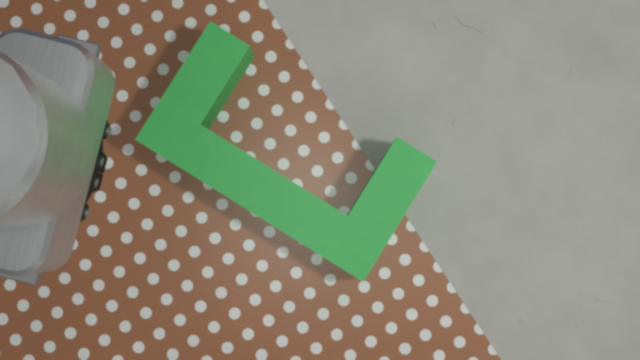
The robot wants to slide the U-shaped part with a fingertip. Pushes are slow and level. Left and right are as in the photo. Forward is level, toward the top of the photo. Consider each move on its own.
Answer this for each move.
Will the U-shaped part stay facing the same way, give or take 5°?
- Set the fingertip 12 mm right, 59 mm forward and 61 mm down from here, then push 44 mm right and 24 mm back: Yes.
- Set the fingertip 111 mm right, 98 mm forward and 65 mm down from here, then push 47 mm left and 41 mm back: No.
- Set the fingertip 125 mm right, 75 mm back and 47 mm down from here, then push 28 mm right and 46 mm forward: No.
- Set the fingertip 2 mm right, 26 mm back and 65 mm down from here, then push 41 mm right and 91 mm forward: No.
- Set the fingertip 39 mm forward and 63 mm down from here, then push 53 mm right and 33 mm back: No.
